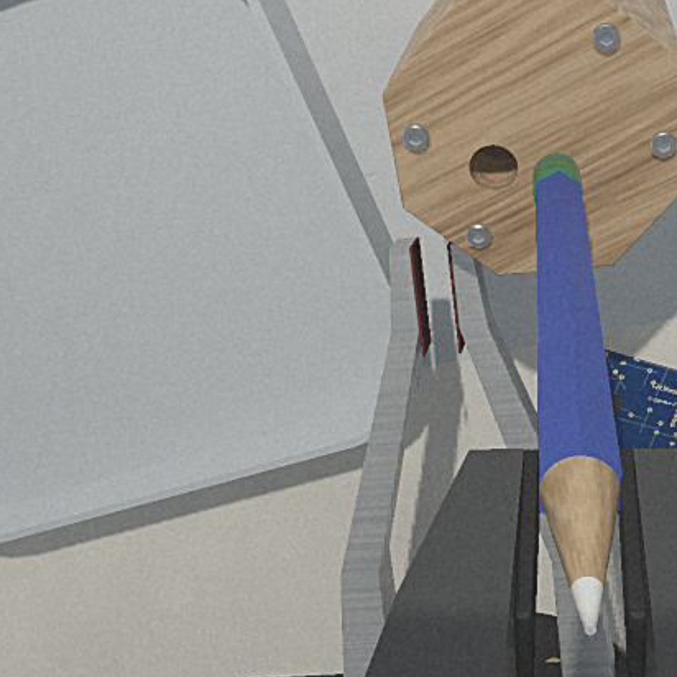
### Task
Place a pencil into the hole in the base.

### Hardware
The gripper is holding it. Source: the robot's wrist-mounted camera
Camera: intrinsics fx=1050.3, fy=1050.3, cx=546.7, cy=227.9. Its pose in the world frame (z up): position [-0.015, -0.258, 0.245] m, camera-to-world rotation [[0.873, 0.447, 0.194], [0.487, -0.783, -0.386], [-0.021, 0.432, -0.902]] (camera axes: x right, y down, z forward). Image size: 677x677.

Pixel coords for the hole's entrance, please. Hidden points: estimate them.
(493, 167)
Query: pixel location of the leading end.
(556, 174)
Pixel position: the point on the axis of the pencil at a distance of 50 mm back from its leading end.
(563, 275)
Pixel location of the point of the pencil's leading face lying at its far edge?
(554, 192)
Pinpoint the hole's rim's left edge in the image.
(469, 165)
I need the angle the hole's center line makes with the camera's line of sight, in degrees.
23°
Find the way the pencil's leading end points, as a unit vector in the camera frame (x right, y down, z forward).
[-0.01, -0.34, 0.94]
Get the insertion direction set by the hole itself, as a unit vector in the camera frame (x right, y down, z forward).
[0.02, -0.43, 0.90]
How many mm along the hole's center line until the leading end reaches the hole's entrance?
10 mm
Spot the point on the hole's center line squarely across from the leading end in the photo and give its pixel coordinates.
(489, 188)
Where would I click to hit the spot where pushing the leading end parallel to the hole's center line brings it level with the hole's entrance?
(557, 154)
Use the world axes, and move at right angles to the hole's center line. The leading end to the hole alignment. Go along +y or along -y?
-y
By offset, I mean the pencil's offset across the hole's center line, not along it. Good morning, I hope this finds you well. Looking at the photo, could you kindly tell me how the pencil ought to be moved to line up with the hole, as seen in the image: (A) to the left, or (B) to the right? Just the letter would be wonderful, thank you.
A
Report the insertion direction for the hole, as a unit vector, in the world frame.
[0.00, 0.00, -1.00]
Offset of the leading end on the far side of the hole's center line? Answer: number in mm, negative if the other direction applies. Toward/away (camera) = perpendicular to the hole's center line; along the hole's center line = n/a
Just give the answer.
-4
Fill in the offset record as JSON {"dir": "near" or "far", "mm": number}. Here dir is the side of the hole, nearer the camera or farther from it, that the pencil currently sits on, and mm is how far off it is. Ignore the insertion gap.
{"dir": "near", "mm": 4}
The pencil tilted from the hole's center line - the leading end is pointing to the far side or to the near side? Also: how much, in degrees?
Far side, 6°
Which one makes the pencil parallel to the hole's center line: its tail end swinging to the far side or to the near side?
Far side
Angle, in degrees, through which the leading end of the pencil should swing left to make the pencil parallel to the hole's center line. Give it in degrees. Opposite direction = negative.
-1
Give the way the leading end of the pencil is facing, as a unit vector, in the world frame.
[0.02, -0.11, -0.99]
